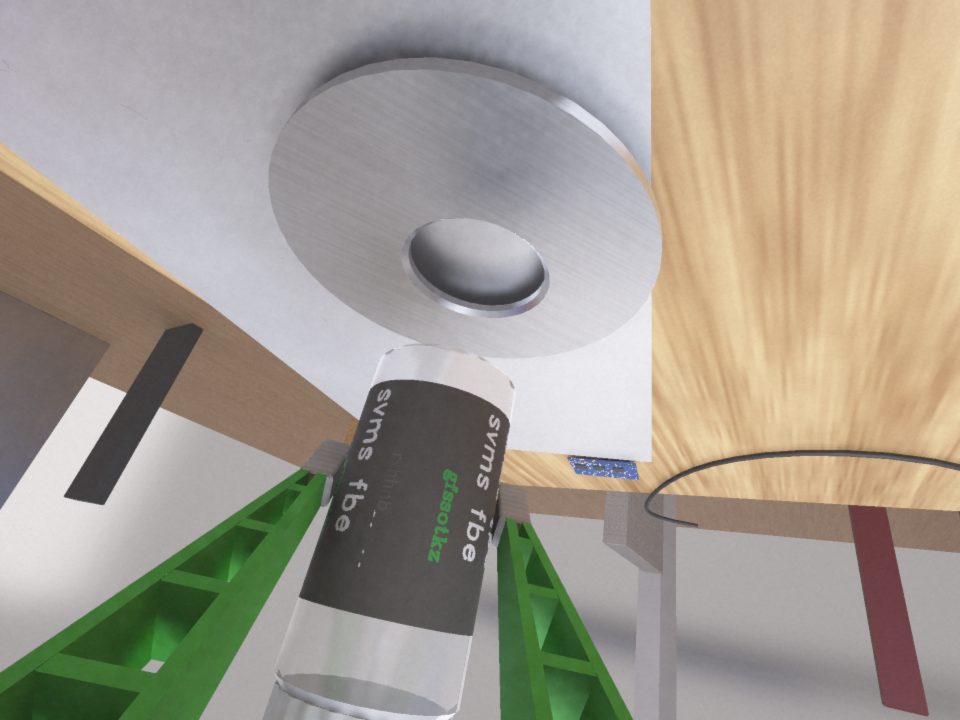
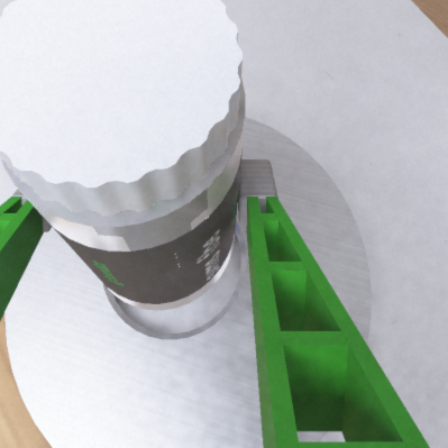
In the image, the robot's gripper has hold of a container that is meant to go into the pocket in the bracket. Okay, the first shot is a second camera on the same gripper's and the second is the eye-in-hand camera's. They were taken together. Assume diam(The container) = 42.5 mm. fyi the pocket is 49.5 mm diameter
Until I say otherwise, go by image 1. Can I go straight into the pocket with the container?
No. Move the container 3 mm farther from the camera. Then push it straight in.

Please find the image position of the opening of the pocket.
[474, 274]

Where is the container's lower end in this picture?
[448, 376]

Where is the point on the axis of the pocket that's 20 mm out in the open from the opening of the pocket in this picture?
[462, 321]

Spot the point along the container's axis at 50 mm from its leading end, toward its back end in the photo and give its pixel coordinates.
[404, 547]

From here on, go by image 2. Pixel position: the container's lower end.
[163, 232]

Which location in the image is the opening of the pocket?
[174, 256]

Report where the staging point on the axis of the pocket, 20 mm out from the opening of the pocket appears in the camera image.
[169, 242]

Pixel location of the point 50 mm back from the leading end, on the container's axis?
[143, 168]

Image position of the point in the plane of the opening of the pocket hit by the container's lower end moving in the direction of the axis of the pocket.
[173, 265]

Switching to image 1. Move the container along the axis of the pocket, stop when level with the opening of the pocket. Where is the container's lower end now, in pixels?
[476, 269]
